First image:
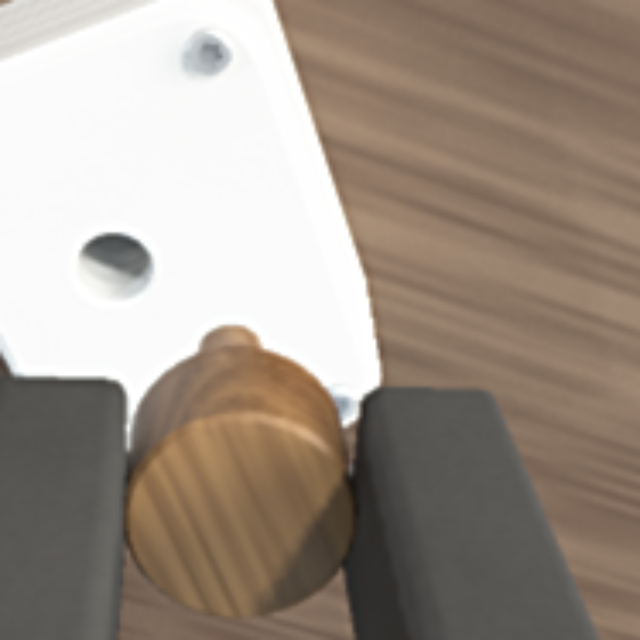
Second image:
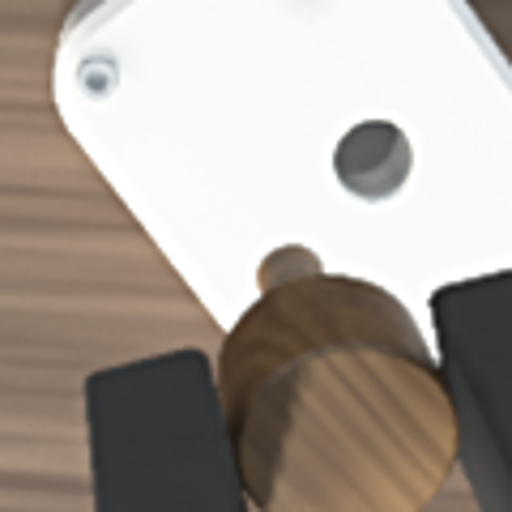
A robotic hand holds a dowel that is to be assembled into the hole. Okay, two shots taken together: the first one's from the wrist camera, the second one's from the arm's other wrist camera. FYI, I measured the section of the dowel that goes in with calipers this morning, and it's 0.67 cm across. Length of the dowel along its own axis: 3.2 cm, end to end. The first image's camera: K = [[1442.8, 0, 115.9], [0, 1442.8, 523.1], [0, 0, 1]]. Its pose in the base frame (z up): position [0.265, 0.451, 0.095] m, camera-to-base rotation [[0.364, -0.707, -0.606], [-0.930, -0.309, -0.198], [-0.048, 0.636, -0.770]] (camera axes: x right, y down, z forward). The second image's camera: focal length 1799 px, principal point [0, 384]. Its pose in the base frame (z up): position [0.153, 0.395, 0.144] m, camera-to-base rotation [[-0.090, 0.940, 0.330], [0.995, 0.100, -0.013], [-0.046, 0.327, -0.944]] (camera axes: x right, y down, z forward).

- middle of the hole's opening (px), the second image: [374, 159]
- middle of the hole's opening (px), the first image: [113, 270]
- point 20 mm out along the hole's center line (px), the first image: [103, 373]
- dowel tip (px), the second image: [290, 275]
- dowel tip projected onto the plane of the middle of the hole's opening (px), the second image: [268, 220]

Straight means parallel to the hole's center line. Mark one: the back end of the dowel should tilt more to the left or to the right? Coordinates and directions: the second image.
left

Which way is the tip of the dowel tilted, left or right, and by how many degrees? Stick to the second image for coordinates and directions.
Left, 3 degrees

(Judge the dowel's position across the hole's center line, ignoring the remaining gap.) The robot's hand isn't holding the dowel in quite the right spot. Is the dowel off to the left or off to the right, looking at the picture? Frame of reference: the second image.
It's off to the left.

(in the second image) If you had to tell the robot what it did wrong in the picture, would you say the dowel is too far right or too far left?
I'd say it's too far left.
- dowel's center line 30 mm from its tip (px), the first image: [239, 511]
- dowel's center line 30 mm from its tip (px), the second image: [343, 434]
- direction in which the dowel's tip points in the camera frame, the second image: [0.00, -0.48, 0.88]

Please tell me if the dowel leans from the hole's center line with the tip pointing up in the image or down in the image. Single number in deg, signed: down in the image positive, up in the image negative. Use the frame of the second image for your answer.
-9

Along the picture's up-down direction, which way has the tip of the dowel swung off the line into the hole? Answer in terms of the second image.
Upward
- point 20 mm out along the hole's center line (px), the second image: [406, 203]
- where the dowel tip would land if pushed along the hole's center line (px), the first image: [227, 245]
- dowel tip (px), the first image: [230, 356]

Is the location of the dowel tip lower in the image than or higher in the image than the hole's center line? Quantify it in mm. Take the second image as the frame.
lower, 7 mm

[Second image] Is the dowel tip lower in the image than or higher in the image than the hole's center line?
lower
